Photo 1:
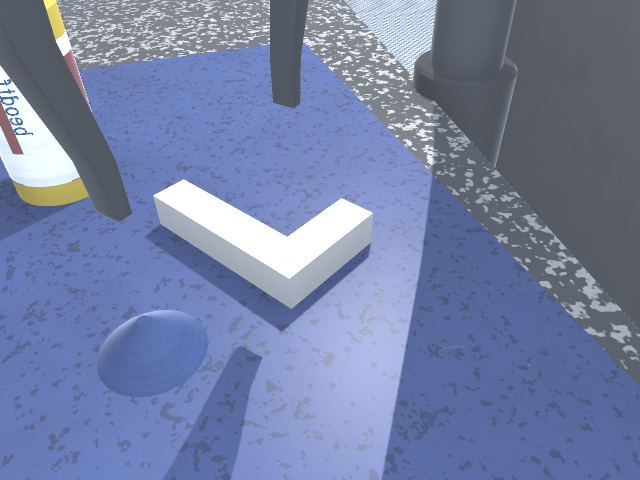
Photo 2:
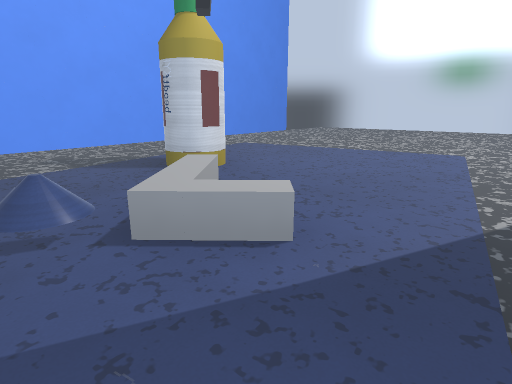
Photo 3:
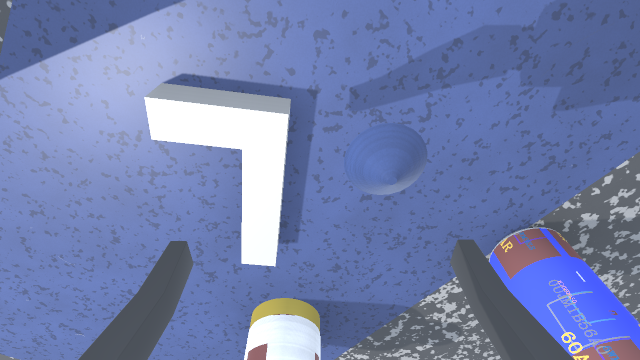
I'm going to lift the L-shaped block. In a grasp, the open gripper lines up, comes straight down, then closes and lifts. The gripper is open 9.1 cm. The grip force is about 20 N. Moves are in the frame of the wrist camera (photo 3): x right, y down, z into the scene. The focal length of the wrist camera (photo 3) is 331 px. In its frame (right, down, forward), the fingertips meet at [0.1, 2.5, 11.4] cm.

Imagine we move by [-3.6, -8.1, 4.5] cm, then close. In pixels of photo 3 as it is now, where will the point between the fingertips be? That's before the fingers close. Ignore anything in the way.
[246, 64]

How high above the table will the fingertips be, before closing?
1.1 cm

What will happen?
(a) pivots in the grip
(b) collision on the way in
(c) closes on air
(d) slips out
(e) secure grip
c

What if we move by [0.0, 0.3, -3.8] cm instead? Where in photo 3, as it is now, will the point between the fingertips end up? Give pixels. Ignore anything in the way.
[324, 299]
